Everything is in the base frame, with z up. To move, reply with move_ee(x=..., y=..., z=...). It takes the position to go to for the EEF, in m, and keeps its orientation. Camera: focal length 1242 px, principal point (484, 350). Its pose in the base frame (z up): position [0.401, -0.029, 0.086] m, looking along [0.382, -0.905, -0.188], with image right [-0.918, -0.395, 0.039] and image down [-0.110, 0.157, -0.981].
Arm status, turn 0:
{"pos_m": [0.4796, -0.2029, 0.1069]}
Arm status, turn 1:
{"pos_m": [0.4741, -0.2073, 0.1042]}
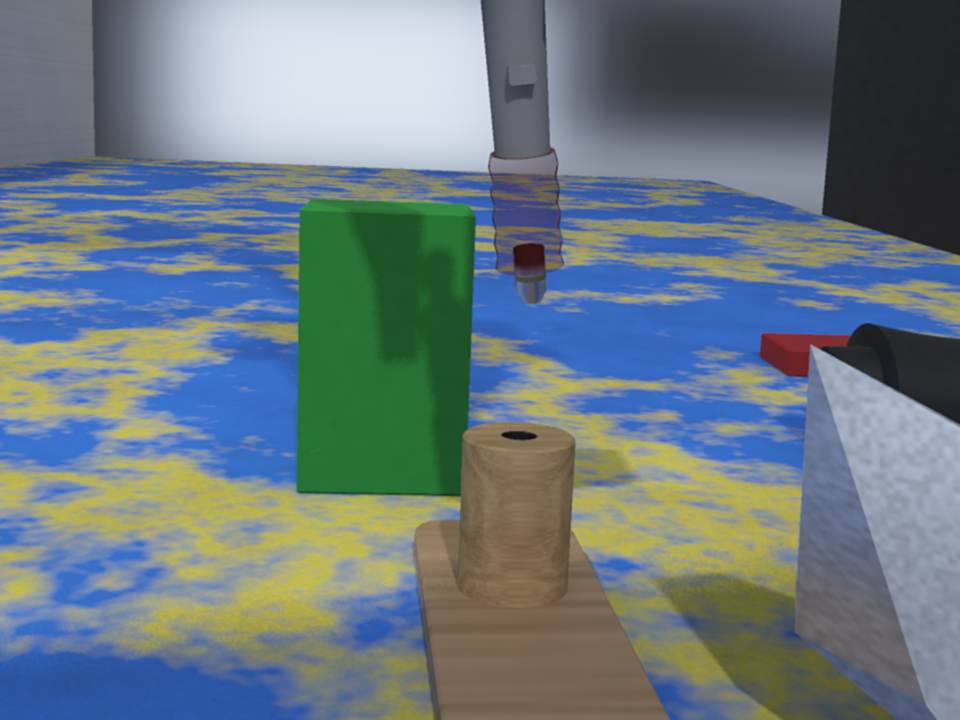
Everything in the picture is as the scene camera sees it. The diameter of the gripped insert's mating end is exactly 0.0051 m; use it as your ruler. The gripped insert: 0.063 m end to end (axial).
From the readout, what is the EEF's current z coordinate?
0.1042 m

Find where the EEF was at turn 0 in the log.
[0.4796, -0.2029, 0.1069]
